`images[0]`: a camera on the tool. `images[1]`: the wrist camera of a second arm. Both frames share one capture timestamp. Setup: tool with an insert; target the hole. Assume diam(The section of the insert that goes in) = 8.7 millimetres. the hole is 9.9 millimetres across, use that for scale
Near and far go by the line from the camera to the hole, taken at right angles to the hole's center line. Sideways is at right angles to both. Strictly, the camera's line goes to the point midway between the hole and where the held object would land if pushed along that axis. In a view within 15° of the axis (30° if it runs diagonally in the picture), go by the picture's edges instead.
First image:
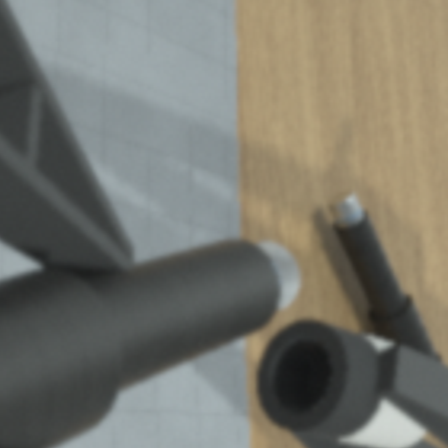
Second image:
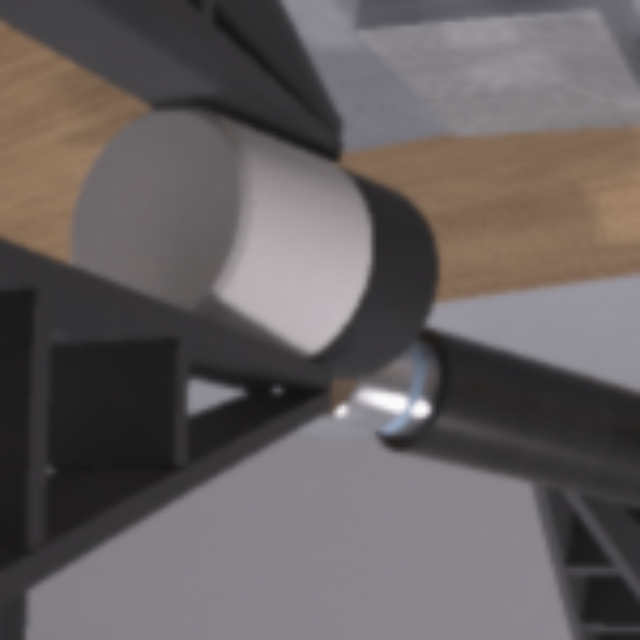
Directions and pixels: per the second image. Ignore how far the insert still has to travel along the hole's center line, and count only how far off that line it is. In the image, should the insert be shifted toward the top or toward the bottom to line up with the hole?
Toward the top
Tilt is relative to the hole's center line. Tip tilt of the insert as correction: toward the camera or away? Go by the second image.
As correction, the tip should be tilted 24° toward the camera.
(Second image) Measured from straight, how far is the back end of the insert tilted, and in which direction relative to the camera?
24°, toward the camera
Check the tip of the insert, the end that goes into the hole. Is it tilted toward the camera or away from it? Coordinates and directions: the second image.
Away from it
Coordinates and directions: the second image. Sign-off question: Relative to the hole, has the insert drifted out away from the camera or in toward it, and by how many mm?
Out away from the camera, 8.0 mm
